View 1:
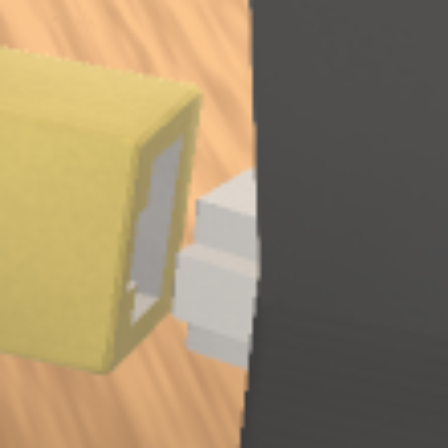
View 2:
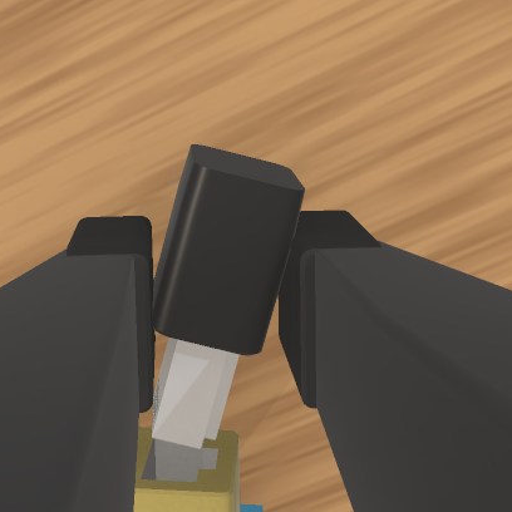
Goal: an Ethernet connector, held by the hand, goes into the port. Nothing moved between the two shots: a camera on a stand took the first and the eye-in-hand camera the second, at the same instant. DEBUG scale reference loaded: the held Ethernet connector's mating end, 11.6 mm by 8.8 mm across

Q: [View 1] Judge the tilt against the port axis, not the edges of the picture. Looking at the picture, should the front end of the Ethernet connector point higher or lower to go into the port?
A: lower

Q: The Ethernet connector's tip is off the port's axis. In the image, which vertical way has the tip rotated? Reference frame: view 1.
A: Up

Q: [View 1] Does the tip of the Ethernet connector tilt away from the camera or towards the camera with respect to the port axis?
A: away

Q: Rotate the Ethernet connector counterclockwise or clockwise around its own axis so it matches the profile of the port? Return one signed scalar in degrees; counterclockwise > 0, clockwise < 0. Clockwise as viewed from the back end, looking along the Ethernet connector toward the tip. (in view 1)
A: -8

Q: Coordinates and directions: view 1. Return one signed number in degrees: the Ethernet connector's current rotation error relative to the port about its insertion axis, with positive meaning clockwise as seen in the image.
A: -8

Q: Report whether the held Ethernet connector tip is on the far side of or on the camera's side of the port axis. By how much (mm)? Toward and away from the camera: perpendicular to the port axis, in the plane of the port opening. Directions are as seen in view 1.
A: far side, 0.2 mm

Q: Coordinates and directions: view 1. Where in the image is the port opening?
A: [156, 230]

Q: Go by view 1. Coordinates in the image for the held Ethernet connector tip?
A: [214, 258]

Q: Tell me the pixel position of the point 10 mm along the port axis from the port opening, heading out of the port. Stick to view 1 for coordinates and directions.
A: [295, 259]

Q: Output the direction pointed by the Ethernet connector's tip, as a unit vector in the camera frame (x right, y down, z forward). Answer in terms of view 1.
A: [-0.75, -0.28, 0.60]

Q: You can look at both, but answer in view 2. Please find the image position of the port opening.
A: [174, 457]

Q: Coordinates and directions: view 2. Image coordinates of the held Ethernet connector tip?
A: [175, 422]

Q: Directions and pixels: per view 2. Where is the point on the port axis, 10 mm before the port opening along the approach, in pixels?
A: [172, 387]

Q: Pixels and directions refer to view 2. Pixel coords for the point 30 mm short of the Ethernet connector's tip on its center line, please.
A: [231, 216]

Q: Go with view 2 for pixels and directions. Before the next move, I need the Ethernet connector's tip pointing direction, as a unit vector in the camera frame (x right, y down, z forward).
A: [-0.24, 0.96, 0.15]

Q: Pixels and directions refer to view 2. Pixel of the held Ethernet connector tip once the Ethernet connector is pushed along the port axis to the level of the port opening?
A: [176, 453]

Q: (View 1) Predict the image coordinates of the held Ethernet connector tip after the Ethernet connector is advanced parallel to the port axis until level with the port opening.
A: [154, 245]
